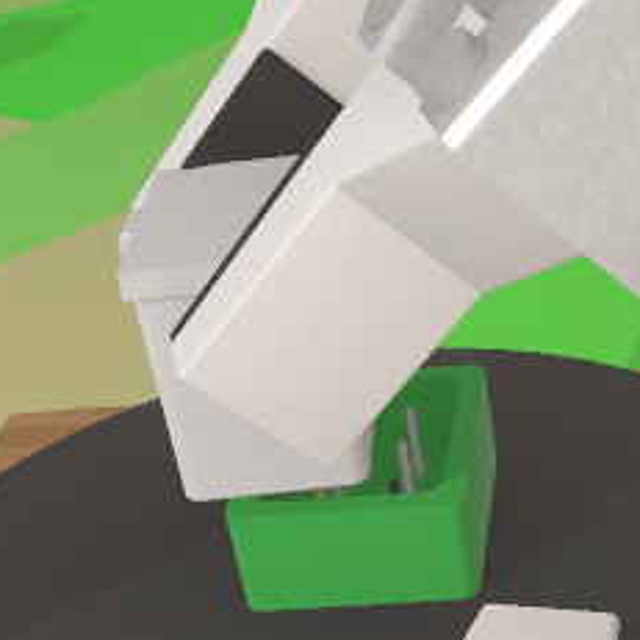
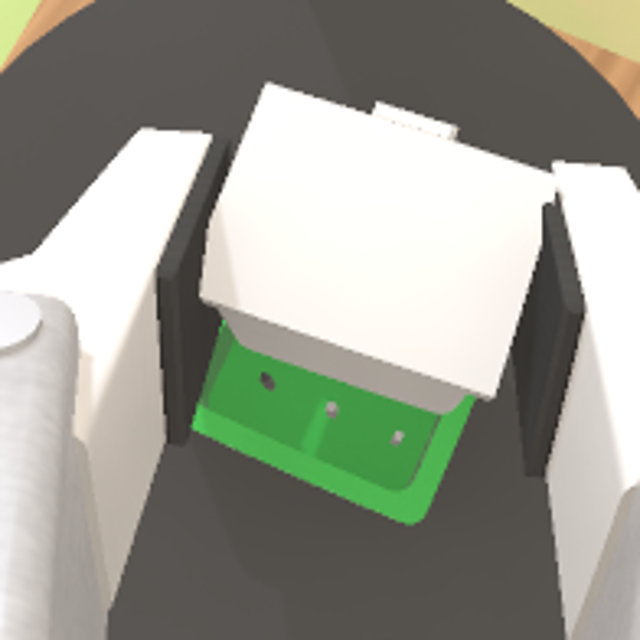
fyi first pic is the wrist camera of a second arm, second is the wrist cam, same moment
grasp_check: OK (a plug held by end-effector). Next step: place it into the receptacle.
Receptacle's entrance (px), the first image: [361, 436]
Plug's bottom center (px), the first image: [286, 437]
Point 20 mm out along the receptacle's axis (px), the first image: [316, 197]
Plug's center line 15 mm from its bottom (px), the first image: [248, 263]
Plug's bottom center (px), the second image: [370, 298]
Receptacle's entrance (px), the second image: [333, 365]
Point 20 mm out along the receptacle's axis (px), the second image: [328, 317]
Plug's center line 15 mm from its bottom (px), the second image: [374, 250]
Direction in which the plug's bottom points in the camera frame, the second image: [0.03, 0.30, 0.95]
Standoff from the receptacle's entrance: 0.1 mm
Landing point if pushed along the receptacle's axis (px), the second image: [369, 299]
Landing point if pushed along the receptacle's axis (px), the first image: [287, 438]
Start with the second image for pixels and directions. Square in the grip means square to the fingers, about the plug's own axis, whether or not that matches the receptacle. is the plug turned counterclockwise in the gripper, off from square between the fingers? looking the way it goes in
no
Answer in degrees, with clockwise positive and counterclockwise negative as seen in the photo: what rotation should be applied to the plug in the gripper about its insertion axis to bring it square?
-14°
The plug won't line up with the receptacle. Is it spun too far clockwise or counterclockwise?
It's spun 5° too far counterclockwise.
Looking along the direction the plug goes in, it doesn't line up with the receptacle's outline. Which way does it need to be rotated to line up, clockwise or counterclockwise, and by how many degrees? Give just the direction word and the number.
clockwise 5
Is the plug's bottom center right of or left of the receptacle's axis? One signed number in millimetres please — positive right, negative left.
3.0
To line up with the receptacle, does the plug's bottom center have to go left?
Yes
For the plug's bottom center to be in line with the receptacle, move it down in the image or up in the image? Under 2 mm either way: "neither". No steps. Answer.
Down
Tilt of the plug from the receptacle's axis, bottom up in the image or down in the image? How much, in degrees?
0°
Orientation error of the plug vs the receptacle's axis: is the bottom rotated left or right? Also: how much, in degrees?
0°
